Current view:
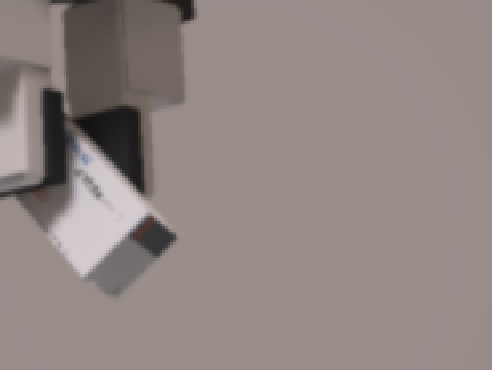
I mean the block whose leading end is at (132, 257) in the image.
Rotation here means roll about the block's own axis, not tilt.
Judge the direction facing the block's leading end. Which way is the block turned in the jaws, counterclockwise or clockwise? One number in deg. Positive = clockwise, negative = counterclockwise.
+19.8
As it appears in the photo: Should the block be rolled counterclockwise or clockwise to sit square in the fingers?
Counterclockwise
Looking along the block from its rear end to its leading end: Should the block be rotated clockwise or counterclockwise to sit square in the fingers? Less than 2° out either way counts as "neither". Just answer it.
Clockwise
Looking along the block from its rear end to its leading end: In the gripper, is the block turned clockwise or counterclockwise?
Counterclockwise
